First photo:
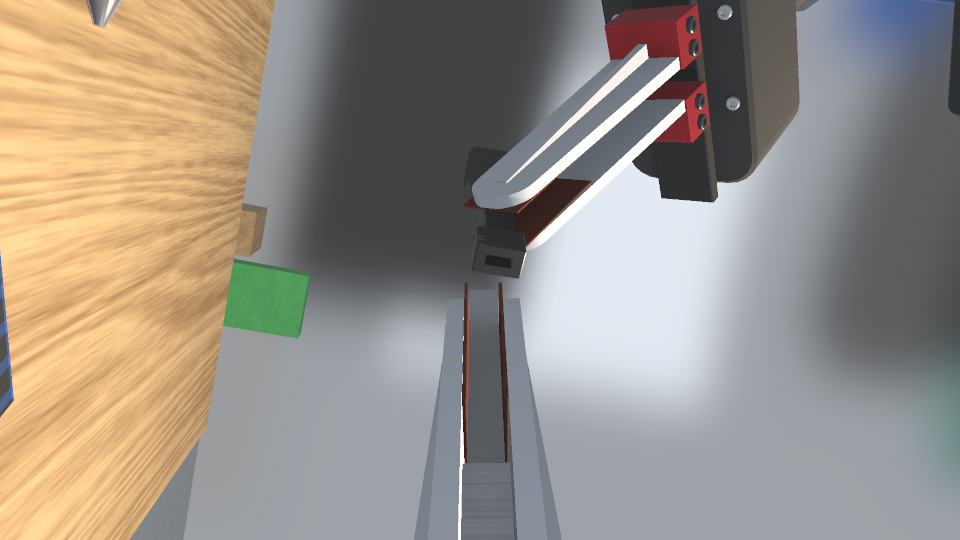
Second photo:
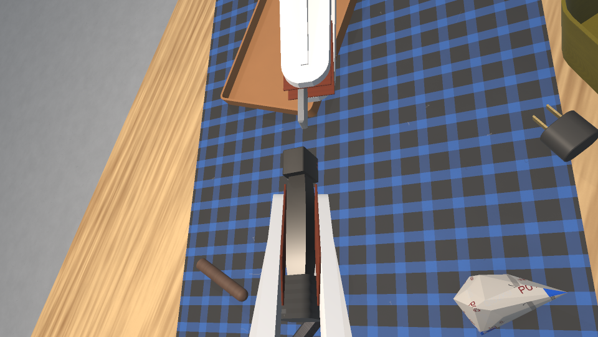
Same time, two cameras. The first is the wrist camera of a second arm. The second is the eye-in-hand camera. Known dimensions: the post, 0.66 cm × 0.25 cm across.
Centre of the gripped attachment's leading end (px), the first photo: (498, 261)
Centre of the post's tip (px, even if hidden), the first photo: (483, 292)
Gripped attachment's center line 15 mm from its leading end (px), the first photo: (497, 233)
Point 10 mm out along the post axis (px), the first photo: (483, 270)
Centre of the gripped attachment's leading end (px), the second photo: (300, 154)
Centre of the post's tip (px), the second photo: (302, 125)
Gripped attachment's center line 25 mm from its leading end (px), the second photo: (300, 219)
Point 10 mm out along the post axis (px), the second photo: (302, 149)
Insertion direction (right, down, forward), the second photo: [0.00, -0.93, 0.38]
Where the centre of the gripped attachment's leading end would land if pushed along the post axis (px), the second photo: (300, 120)
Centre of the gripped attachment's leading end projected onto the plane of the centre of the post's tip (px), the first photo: (500, 291)

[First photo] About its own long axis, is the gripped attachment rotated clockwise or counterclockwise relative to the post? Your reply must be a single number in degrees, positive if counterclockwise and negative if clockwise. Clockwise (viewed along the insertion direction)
+12

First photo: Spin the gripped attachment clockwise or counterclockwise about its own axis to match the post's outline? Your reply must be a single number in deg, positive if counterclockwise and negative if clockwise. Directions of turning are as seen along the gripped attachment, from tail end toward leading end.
-12

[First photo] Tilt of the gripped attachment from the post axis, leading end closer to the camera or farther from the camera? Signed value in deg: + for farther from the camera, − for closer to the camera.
0

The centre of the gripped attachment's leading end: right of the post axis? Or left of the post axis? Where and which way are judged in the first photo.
Right

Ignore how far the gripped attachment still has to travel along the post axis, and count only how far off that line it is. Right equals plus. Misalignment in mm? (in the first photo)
4.1 mm

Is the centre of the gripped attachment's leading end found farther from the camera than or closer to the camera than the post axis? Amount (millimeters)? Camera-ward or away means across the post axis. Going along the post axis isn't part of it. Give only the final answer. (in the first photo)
0.1 mm closer

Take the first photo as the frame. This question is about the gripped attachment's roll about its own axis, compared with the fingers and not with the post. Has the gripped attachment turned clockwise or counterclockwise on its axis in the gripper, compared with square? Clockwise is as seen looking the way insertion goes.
Counterclockwise
